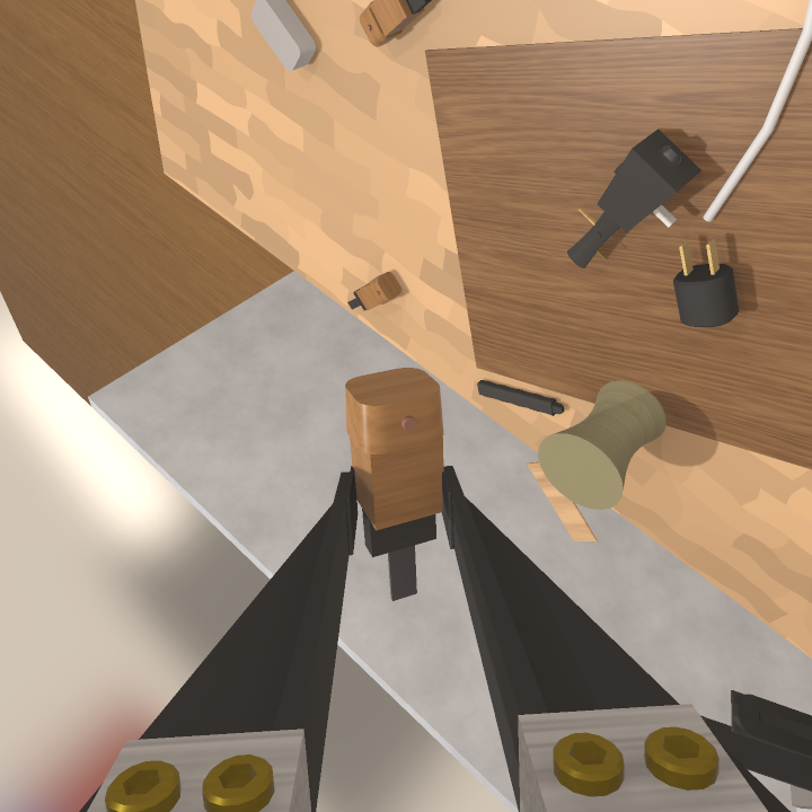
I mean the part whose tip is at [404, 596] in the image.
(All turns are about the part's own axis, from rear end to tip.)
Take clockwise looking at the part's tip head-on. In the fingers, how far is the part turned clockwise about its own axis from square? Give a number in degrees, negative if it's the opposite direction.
20
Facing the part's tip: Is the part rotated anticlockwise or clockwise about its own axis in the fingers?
clockwise
